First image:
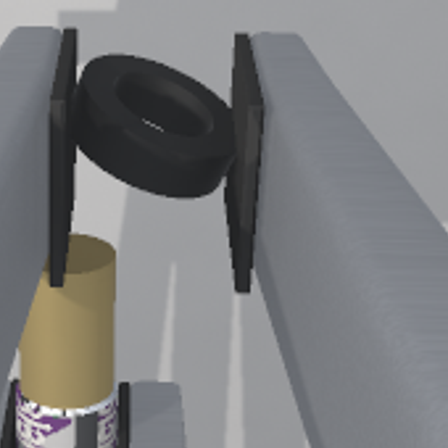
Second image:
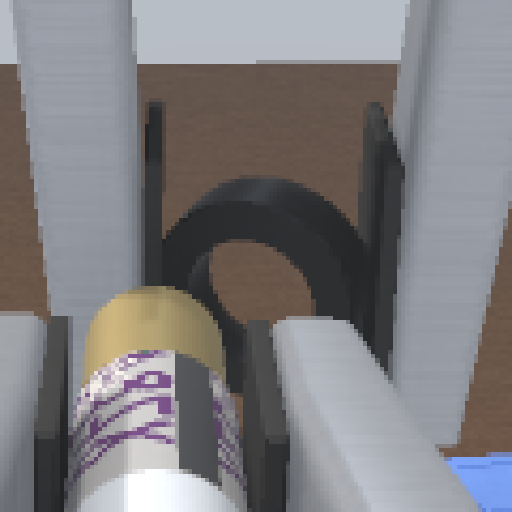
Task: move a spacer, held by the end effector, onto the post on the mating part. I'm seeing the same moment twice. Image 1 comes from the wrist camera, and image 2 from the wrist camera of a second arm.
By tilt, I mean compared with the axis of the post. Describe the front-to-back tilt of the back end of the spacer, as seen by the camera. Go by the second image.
Leaning toward the camera
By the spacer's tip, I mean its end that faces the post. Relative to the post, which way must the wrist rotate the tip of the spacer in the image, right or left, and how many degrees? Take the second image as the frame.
Right, 23 degrees
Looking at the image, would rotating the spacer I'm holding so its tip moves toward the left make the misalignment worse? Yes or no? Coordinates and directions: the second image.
Yes
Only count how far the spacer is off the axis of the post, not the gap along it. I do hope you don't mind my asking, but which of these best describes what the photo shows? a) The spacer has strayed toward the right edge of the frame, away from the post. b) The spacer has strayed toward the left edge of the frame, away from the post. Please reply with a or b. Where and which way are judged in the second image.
a
